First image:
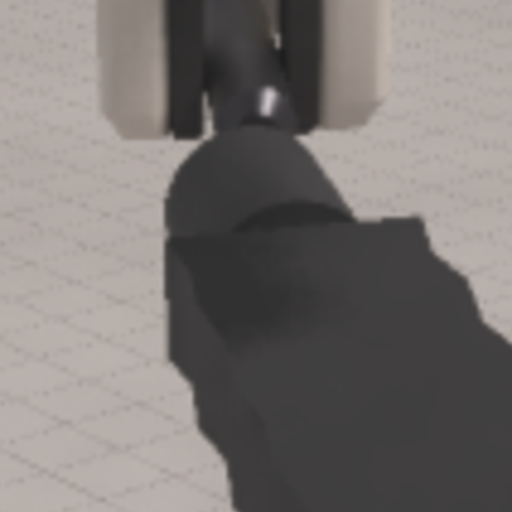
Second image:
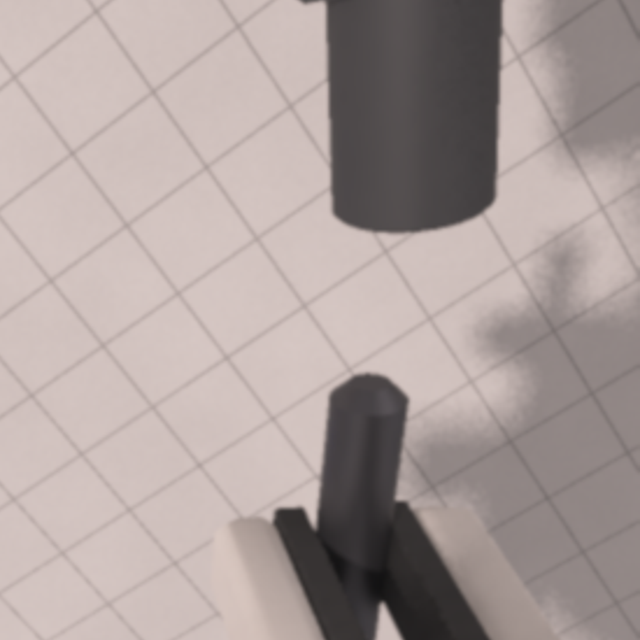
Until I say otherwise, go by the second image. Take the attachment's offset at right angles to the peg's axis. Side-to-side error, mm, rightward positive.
1.2 mm
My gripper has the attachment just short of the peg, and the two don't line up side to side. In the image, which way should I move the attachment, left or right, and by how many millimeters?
Left, 1.2 mm
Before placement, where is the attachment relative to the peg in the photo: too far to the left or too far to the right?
It's too far to the right.
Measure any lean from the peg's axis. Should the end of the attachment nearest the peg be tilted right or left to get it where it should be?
left
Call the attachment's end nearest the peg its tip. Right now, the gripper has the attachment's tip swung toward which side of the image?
Right
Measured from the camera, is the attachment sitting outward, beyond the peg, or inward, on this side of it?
Outward
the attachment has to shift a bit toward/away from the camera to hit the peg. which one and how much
toward, 1.1 mm
